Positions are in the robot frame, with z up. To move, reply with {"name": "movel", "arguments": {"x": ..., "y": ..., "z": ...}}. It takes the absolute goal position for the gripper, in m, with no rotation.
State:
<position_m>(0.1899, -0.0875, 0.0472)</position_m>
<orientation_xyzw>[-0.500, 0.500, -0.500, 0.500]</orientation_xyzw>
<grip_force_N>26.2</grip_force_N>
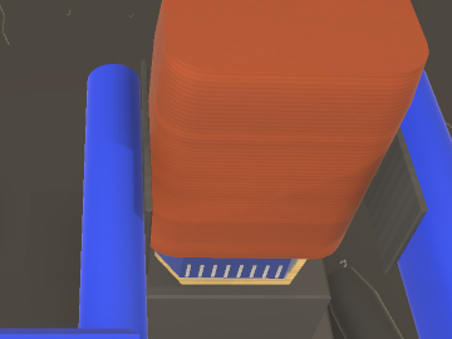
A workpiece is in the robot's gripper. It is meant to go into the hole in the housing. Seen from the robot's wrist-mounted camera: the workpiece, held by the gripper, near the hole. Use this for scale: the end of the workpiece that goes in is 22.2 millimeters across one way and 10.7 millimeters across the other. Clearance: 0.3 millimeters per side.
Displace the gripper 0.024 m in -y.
{"name": "movel", "arguments": {"x": 0.1899, "y": -0.1115, "z": 0.0472}}
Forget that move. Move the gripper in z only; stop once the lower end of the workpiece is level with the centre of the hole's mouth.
{"name": "movel", "arguments": {"x": 0.1899, "y": -0.0875, "z": 0.0418}}
